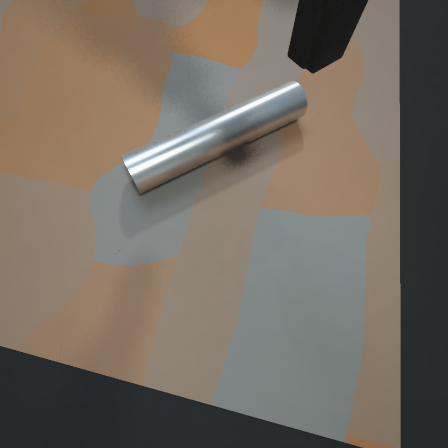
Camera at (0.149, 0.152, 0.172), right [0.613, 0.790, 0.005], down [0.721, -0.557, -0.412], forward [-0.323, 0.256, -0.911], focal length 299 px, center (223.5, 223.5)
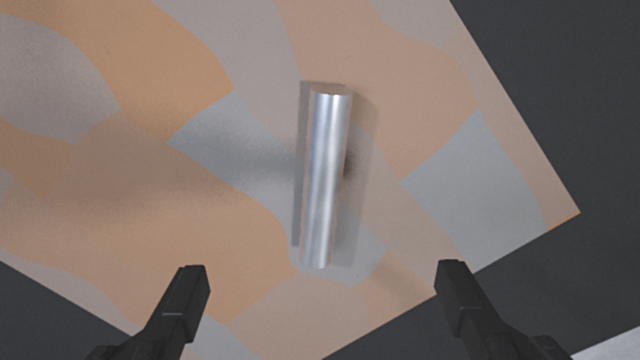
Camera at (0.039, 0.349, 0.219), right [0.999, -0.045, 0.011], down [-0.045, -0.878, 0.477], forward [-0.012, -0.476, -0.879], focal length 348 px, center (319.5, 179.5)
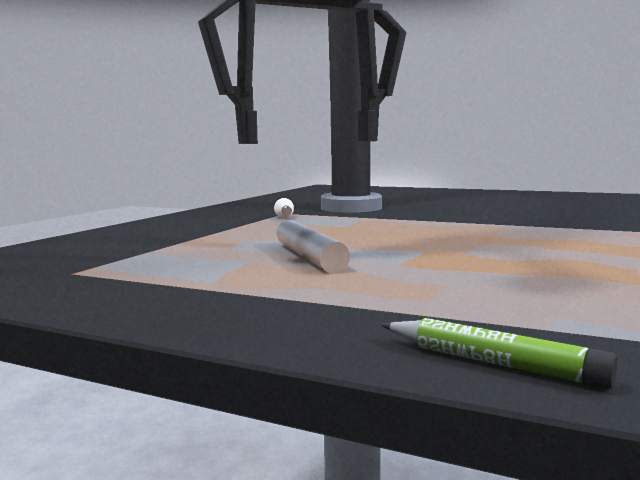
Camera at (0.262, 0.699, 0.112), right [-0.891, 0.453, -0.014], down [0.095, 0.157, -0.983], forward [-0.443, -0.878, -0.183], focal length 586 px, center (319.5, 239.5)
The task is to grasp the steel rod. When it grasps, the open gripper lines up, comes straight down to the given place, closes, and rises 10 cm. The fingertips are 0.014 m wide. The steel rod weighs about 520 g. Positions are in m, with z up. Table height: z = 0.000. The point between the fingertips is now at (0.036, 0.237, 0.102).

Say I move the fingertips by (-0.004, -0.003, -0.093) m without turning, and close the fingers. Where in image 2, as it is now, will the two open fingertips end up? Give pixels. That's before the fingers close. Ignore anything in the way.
(240, 183) and (388, 180)

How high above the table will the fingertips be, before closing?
0.009 m

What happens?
It's held firmly, and lifts cleanly.

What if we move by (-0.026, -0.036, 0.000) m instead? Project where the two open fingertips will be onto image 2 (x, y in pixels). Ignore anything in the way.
(171, 334) and (375, 330)

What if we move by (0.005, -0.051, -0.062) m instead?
(256, 268) and (407, 265)

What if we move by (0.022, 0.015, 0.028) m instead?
(239, 301) and (525, 295)

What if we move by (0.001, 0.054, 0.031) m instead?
(147, 217) and (490, 209)

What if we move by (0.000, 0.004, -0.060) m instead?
(234, 200) and (405, 196)

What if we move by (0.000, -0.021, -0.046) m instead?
(236, 248) and (408, 244)

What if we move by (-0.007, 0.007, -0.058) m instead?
(220, 198) and (394, 194)

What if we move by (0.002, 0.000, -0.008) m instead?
(218, 266) and (435, 261)
